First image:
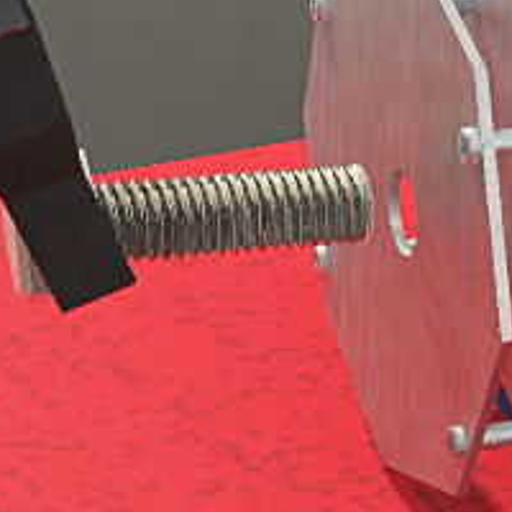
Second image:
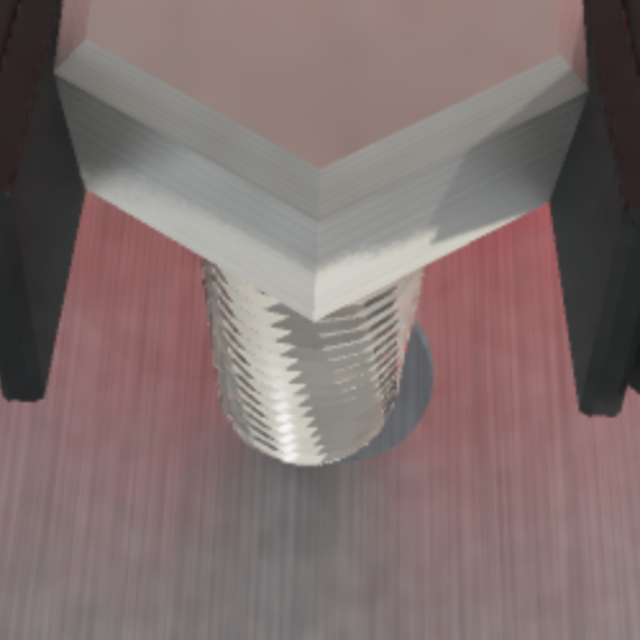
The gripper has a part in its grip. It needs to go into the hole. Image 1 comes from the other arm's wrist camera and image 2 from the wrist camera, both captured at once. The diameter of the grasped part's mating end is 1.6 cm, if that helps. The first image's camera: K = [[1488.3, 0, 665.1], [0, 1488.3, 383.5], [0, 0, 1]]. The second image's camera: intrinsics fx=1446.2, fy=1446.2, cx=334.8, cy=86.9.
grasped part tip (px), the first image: (361,203)
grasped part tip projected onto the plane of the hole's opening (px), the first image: (407,199)

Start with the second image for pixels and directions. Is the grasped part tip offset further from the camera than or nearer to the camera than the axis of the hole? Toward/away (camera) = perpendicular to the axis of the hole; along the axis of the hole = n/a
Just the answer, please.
nearer

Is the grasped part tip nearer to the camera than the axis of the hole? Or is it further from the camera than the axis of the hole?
nearer
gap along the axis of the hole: 10 mm

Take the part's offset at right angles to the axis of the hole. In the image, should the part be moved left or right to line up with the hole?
Right
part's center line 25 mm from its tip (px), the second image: (312,264)
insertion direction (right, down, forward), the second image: [-0.03, 0.51, 0.86]
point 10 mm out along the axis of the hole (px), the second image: (344,330)

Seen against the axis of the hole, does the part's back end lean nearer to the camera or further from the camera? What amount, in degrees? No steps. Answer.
0.5° nearer

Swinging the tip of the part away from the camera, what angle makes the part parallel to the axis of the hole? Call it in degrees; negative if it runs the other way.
-0.5
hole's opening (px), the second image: (341,369)
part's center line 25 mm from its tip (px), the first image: (234,213)
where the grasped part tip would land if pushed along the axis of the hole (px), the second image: (307,413)
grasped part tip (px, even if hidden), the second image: (308,378)
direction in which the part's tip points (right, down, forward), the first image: [0.88, -0.13, 0.46]
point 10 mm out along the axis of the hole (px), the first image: (354,217)
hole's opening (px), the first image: (402,213)
